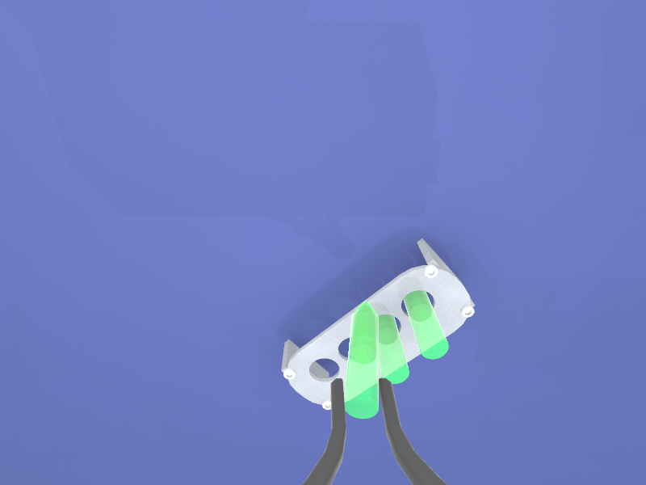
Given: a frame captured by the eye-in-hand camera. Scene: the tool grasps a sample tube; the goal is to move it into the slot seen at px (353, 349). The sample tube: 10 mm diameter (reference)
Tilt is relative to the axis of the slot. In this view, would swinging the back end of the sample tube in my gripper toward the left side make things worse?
Yes

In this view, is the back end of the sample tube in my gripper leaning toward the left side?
Yes

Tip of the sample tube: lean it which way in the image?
Left

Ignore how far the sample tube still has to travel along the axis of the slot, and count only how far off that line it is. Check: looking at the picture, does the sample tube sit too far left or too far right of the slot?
Too far right

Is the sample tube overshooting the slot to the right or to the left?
right

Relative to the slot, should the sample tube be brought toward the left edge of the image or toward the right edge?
It should be brought toward the left edge.

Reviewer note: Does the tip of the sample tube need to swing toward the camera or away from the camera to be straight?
The tip needs to swing 2.5° away from the camera.

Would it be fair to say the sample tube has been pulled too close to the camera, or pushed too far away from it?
pulled

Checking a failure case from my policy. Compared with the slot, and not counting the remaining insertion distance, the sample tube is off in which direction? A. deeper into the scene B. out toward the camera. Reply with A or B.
B
